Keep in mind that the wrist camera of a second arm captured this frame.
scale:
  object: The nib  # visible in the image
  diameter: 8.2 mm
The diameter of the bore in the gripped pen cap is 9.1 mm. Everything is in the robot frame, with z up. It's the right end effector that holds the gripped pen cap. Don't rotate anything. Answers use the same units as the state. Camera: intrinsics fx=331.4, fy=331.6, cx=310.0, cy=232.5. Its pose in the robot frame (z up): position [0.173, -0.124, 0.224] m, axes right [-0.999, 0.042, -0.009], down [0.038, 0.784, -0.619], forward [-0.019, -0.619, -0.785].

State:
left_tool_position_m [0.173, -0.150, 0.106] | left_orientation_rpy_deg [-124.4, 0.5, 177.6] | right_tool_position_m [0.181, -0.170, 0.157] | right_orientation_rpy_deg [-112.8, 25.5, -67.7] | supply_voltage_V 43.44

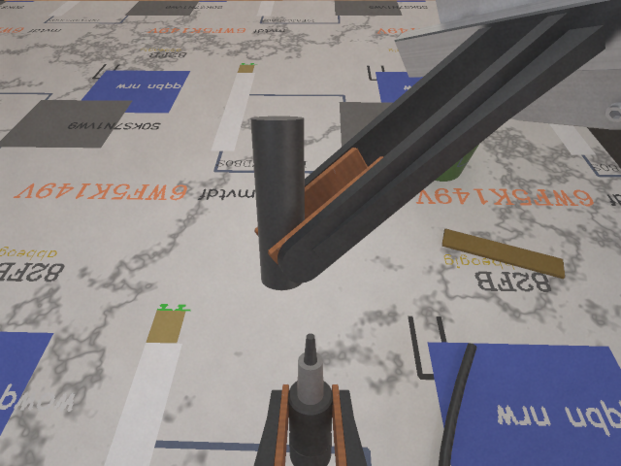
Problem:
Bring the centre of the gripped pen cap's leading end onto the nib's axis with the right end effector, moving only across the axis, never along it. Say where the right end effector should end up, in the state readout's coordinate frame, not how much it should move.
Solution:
[0.174, -0.172, 0.156]

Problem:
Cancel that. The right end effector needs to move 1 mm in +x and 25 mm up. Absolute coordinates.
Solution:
[0.182, -0.170, 0.182]
